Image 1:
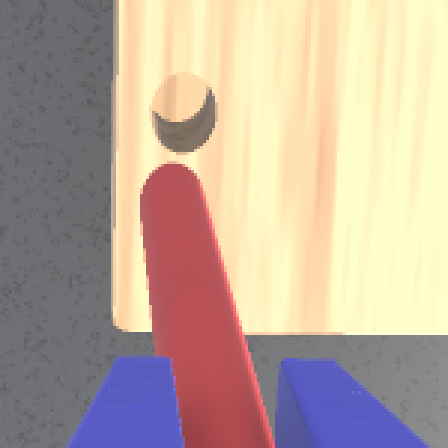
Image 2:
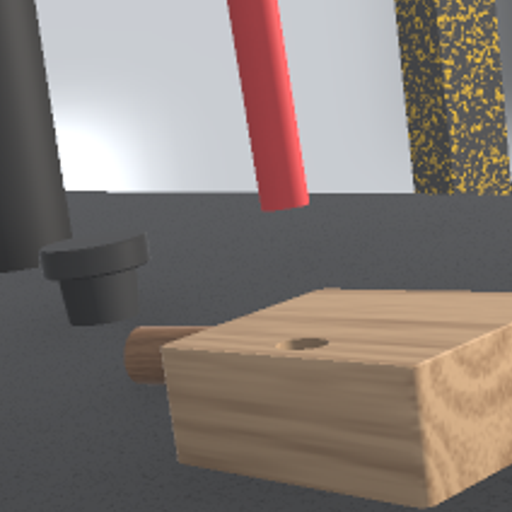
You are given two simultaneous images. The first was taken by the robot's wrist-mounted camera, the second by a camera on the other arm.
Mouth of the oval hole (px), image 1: [183, 113]
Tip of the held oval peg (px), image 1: [172, 205]
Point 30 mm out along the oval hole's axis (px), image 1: [198, 176]
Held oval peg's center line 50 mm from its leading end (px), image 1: [203, 369]
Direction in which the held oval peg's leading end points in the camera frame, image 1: [0.00, -0.22, 0.98]
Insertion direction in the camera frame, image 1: [0.00, -0.26, 0.97]
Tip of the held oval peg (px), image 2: [285, 207]
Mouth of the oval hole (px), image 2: [301, 344]
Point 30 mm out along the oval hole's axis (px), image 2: [285, 213]
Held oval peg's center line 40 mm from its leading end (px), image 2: [255, 21]
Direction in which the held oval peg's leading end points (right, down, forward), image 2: [0.20, 0.96, 0.18]
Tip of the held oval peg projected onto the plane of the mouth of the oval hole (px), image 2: [303, 348]
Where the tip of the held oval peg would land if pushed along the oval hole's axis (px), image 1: [161, 133]

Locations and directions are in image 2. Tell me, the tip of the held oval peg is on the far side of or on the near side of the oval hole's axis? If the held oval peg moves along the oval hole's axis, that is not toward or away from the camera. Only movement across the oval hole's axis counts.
Near side

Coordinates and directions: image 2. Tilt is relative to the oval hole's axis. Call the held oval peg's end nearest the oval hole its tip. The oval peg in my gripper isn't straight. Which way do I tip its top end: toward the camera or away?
Toward the camera.

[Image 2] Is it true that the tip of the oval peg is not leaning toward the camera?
No

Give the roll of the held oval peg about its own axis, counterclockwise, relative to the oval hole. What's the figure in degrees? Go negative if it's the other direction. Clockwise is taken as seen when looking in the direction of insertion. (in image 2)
0.0

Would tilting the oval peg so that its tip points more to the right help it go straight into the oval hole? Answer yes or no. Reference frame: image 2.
no

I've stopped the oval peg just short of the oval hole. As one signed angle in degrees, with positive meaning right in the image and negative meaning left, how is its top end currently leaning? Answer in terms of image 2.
-1.8°
